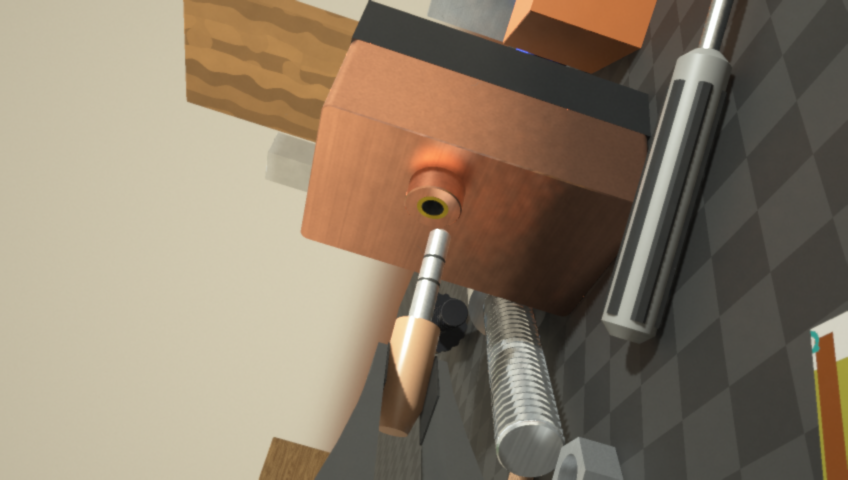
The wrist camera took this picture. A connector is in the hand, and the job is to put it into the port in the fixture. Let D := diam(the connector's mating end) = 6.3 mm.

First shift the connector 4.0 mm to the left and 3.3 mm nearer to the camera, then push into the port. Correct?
Not yet. Swing the connector's tail end 11° nearer to the camera, pivoting on its tip. Then make that move, and push it straight in.
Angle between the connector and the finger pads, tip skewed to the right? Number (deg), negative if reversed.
0
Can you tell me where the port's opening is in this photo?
(432, 207)
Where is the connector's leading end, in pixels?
(441, 232)
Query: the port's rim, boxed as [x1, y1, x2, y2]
[421, 199, 443, 215]
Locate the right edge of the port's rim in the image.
(443, 210)
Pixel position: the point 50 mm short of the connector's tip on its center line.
(400, 397)
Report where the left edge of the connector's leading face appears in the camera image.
(433, 231)
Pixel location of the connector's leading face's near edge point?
(441, 229)
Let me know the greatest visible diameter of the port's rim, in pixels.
23 px
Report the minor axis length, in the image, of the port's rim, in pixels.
15 px
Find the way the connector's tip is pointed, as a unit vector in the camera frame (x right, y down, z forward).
[0.22, -0.85, 0.49]
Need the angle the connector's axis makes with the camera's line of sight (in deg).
60°
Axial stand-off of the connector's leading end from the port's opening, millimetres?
5.9 mm
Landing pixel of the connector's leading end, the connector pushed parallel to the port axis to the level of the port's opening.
(444, 218)
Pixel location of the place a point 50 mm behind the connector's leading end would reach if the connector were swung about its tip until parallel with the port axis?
(407, 384)
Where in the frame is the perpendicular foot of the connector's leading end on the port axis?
(429, 222)
